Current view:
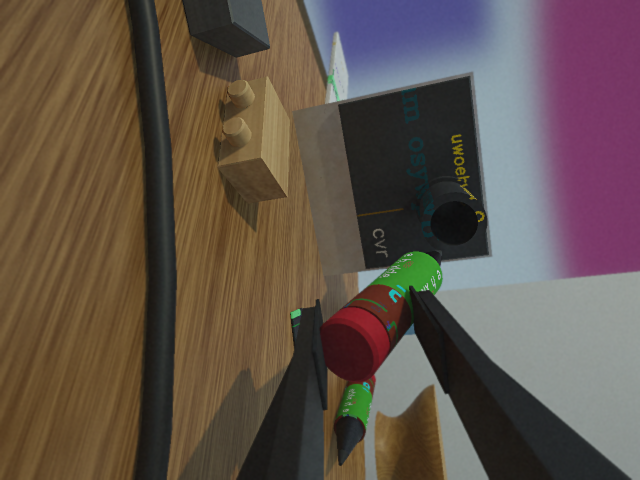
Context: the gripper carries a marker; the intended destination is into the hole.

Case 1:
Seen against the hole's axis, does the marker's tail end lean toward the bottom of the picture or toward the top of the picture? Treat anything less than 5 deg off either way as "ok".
ok
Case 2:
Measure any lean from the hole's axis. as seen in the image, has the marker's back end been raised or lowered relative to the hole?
it's been lowered.
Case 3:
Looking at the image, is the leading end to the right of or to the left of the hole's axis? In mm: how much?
Left, 5.2 mm
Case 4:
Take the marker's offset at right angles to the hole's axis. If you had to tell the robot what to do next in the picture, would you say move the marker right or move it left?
I'd say move it right.
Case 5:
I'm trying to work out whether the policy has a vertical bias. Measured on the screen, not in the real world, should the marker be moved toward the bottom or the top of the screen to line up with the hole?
Top
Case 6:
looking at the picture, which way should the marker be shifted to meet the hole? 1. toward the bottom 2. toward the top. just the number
2
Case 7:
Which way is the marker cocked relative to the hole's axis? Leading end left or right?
Right
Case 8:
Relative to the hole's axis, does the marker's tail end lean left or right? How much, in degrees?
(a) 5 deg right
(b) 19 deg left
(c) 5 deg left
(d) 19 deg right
b
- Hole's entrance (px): (453, 223)
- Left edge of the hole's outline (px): (430, 222)
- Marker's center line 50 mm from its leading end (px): (397, 296)
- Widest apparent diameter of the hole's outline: 48 px
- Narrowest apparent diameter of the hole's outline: 44 px
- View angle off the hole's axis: 13 deg
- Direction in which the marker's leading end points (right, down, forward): [0.51, -0.27, 0.82]
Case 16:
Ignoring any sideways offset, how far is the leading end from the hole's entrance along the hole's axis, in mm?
Unclear from nearly end-on: about 0 to 16 mm. A look from the side would settle it.
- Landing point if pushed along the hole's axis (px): (439, 249)
